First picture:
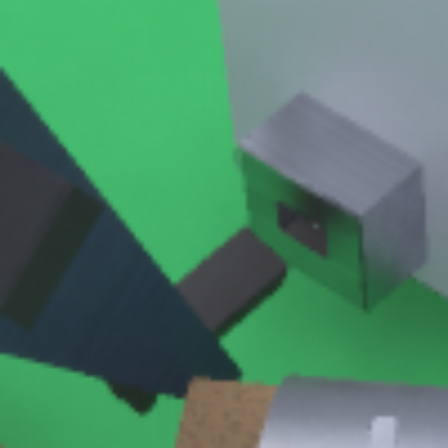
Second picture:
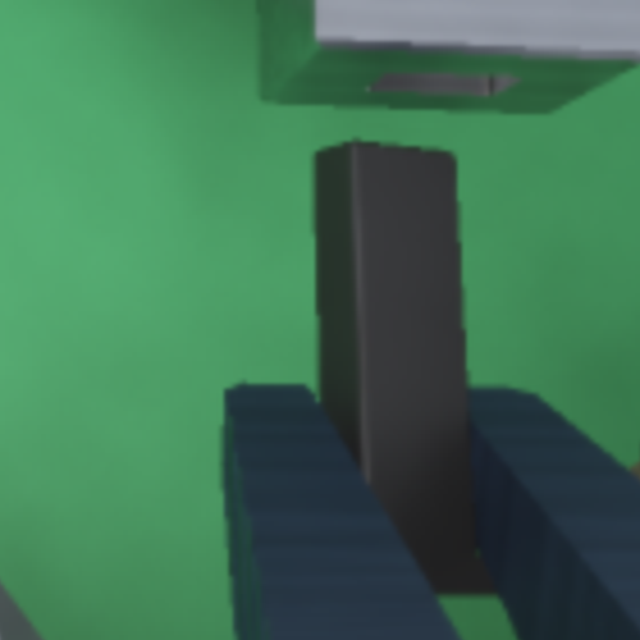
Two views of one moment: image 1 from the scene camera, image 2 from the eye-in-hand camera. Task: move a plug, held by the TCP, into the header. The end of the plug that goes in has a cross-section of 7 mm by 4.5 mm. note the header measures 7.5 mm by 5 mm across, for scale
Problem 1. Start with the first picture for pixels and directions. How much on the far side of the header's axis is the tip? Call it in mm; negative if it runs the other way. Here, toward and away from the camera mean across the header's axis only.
+3.9

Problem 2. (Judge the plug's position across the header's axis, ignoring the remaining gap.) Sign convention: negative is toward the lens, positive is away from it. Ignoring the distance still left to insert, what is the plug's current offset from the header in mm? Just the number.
3.9

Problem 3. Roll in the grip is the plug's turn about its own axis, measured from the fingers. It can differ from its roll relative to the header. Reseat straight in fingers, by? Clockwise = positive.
-19°

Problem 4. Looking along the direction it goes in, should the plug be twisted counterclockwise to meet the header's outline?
Yes.

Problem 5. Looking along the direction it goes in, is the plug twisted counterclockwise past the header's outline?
No.
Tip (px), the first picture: [265, 254]
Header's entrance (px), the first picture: [302, 230]
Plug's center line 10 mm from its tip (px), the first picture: [203, 306]
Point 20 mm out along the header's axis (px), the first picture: [178, 335]
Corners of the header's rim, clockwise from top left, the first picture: [275, 198], [326, 229], [328, 261], [278, 230]
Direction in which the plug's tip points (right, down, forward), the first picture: [0.66, -0.63, 0.41]
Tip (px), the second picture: [383, 150]
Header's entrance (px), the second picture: [442, 83]
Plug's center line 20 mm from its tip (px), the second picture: [398, 517]
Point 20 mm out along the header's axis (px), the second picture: [461, 453]
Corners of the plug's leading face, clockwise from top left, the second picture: [308, 150], [352, 138], [458, 150], [411, 162]
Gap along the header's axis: 3.4 mm
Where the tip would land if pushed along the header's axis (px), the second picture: [380, 92]
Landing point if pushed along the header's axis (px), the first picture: [285, 237]
